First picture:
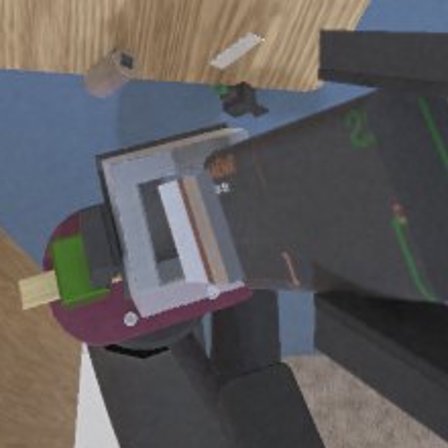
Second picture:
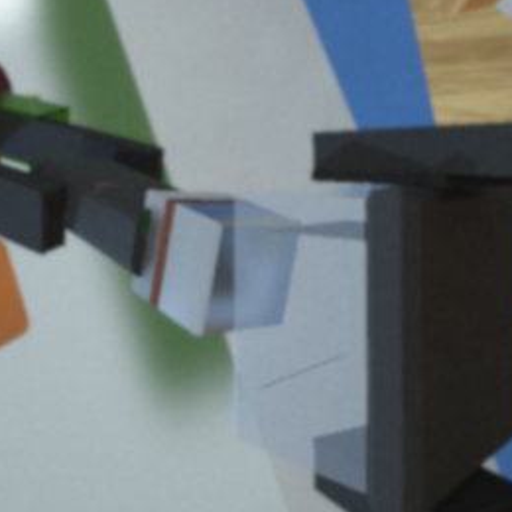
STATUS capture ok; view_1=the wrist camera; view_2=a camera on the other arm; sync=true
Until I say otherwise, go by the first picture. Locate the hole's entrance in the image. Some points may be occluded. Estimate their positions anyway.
[196, 219]
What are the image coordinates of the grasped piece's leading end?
[211, 218]
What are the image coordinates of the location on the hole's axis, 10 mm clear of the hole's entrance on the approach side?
[205, 225]
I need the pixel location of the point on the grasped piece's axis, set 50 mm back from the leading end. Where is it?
[317, 201]
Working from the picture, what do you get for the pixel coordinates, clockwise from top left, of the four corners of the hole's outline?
[139, 183], [230, 159], [254, 255], [161, 283]
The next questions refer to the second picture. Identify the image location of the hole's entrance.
[303, 295]
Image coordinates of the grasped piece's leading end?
[254, 278]
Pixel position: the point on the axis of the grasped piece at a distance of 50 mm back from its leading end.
[126, 210]
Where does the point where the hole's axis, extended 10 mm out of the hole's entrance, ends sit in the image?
[260, 287]
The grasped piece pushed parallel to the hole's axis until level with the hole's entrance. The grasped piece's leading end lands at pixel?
[309, 288]
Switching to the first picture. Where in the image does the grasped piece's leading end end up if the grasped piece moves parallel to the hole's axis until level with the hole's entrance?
[199, 211]
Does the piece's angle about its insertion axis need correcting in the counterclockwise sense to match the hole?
No.
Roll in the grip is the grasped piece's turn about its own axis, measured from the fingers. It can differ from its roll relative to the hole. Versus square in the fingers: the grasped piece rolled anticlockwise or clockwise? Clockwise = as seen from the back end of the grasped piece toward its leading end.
anticlockwise
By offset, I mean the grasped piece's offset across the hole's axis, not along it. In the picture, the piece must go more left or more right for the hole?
More left
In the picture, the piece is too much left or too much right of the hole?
Too much right
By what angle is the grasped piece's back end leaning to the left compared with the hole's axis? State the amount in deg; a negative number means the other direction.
-9
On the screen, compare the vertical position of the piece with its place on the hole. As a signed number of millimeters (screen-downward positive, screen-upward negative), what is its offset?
-2.1 mm
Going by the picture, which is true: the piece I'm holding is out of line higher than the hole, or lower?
higher
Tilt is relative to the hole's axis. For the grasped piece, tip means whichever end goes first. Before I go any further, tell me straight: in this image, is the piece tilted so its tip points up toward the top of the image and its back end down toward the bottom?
No
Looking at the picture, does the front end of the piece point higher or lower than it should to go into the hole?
lower
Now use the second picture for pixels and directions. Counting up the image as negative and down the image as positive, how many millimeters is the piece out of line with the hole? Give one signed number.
-1.6 mm
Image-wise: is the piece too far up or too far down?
Too far up
